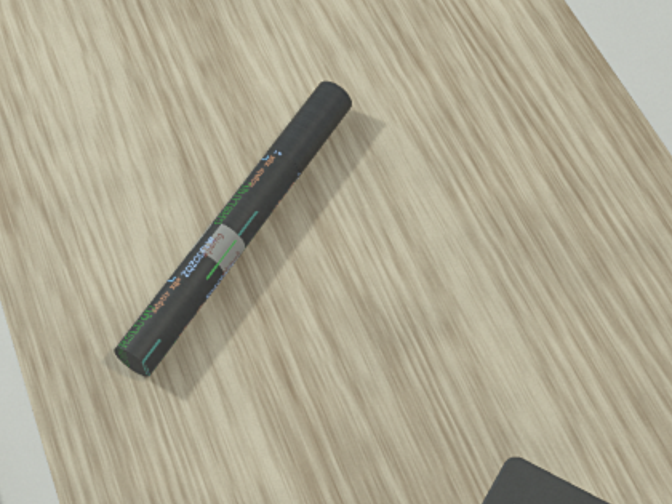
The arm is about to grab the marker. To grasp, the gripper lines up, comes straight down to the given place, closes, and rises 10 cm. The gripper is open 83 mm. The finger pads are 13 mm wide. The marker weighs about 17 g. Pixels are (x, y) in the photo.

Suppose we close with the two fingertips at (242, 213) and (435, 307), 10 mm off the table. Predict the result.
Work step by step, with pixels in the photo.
Way in: a finger hits the marker at (231, 216).
Answer: A finger hits the marker on the way in.
